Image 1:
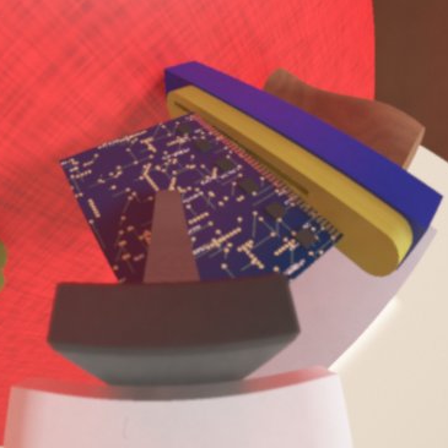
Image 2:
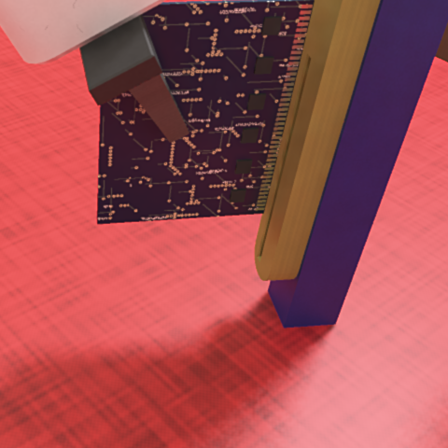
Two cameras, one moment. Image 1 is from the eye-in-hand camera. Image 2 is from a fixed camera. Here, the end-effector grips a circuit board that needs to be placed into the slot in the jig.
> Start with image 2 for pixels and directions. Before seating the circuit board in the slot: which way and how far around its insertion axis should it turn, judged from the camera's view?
counterclockwise 3°
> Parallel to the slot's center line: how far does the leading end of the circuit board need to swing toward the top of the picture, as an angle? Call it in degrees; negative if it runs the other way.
-1
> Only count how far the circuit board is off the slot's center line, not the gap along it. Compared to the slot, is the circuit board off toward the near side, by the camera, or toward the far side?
Toward the near side, 10.8 mm.
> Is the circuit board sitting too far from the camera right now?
No
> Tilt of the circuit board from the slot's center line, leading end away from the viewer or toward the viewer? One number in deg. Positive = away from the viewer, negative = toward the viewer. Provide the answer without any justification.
-1
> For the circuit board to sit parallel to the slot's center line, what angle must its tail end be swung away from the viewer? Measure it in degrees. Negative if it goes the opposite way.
-1
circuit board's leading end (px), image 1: (257, 163)
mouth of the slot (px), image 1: (227, 138)
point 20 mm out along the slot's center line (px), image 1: (191, 154)
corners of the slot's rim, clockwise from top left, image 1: (173, 100), (305, 189), (303, 195), (173, 105)
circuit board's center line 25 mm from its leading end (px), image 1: (207, 188)
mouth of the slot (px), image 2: (281, 168)
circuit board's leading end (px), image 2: (285, 118)
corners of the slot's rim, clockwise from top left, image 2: (306, 59), (309, 62), (260, 258), (258, 254)
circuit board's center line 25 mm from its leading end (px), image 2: (218, 121)
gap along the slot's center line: 2.6 mm
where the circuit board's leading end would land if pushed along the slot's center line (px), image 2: (292, 118)
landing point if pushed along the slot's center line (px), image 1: (262, 160)
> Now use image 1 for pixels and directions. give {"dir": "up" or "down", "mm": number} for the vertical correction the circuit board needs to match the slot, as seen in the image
{"dir": "up", "mm": 14.9}
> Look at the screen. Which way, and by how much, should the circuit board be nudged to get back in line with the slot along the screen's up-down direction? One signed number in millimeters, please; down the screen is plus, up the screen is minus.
-14.9 mm
